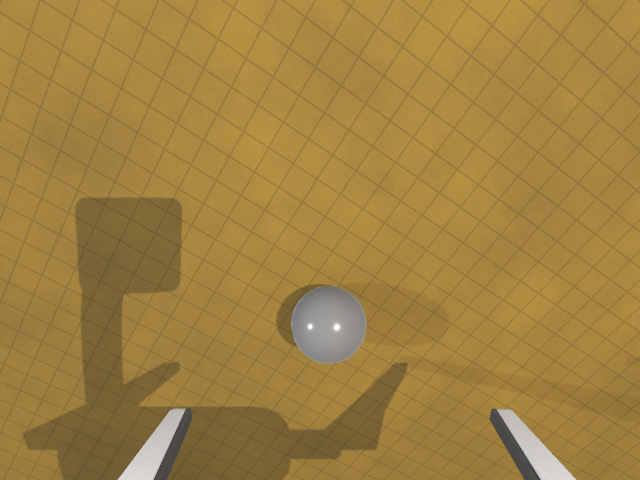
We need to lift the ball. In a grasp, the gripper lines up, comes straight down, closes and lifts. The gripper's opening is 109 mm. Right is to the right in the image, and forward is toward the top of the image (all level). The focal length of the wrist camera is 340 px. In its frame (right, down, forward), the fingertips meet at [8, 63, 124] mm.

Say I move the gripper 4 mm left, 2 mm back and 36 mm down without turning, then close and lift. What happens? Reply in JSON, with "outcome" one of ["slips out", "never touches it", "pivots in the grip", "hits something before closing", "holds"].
{"outcome": "slips out"}

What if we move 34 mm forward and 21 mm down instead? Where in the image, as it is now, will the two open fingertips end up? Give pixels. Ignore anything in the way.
[200, 301] and [477, 302]

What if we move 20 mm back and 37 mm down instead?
[223, 383] and [447, 383]

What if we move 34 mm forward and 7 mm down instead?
[186, 321] and [496, 322]

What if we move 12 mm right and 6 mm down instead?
[228, 399] and [512, 400]
